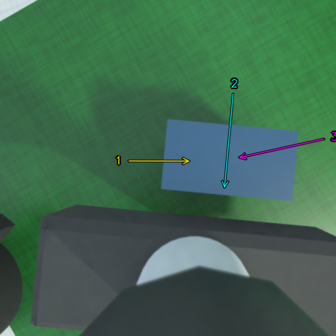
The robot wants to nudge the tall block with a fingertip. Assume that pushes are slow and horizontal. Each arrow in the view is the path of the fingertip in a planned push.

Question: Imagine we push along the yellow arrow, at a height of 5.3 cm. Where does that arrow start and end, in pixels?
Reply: From (128, 160) to (188, 161)

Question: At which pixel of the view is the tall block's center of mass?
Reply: (220, 161)

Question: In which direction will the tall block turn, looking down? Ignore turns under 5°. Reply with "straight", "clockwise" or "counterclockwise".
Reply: straight
